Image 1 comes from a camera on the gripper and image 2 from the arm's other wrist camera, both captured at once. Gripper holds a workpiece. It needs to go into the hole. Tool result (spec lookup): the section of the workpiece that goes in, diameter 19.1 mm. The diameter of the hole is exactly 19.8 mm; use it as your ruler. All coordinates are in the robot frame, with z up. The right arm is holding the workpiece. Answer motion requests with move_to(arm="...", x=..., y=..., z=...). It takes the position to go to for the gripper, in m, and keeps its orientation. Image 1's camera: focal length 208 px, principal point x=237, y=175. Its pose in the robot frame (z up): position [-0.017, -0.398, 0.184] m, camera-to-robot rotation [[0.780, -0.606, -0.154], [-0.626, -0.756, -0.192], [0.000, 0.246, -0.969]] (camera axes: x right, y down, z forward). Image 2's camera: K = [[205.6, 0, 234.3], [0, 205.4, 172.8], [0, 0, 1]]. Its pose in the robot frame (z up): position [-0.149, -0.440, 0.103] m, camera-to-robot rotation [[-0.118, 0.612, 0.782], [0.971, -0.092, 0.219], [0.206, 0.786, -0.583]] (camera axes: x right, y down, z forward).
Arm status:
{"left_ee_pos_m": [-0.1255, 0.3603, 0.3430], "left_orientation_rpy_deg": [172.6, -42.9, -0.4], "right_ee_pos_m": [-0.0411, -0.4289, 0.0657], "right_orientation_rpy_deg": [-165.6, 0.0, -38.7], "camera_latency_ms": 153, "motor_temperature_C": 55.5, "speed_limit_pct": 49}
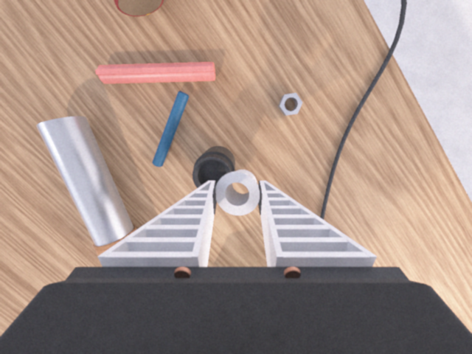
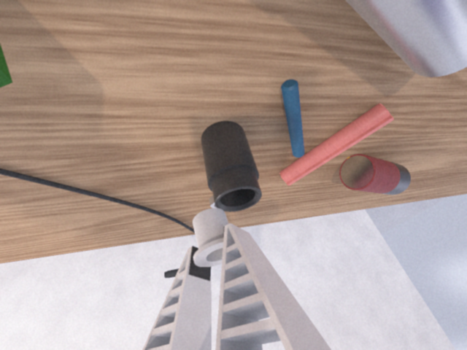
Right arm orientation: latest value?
[-165.6, 0.0, -38.7]
